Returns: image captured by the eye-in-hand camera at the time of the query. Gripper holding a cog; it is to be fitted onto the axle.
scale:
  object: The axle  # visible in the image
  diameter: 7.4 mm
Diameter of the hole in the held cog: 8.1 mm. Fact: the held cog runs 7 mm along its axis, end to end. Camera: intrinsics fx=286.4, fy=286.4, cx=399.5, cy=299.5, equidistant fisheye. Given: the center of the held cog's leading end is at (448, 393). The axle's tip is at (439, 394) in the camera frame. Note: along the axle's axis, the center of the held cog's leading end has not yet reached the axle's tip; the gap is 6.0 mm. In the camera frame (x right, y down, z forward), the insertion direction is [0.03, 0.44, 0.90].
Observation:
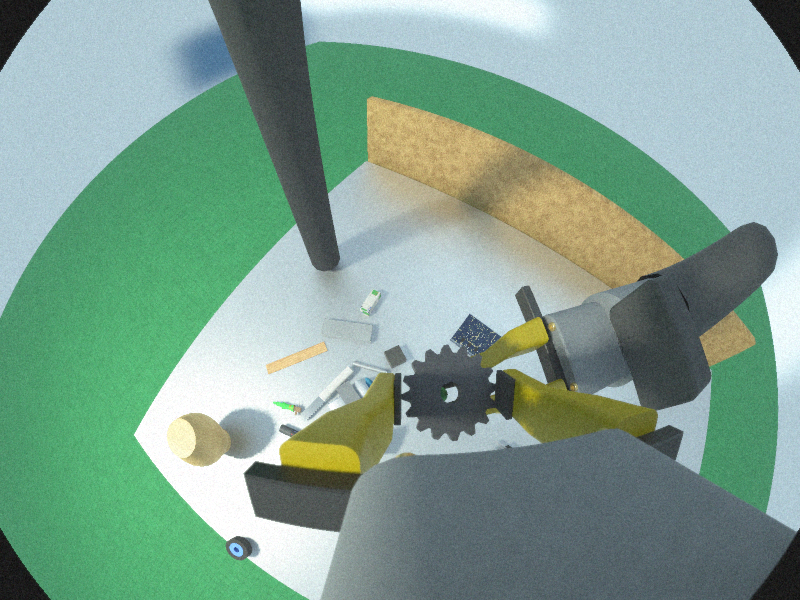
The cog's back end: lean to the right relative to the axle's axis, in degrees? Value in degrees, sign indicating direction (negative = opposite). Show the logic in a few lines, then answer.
Leading end at (448, 393)
10 mm back along its center line: (452, 392)
If it were straight, that would be at (451, 389)
The difference has a component of 0.5 px to the right
At about 2.68 px/mm, that's 0.5 / 2.68 = 0.2 mm
Its back end leans asin(0.2 / 10) = 1° that way, so its leading end points to the left
=> 1
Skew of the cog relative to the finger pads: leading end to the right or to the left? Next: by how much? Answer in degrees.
0°
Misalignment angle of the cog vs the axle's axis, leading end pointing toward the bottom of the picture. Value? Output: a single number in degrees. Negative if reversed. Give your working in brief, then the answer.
Leading end at (448, 393)
10 mm back along its center line: (452, 392)
If it were straight, that would be at (451, 389)
The difference has a component of 2.5 px toward the bottom of the picture
At about 2.65 px/mm, that's 2.5 / 2.65 = 0.9 mm
Its back end leans asin(0.9 / 10) = 5° that way, so its leading end points toward the top of the picture
=> -5
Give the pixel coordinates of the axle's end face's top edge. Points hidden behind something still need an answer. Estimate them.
(439, 389)
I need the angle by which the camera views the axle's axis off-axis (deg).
9°
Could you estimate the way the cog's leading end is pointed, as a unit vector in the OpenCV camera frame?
[0.02, 0.36, 0.93]
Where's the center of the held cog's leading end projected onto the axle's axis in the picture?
(440, 392)
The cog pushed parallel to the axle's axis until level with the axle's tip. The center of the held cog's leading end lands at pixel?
(446, 395)
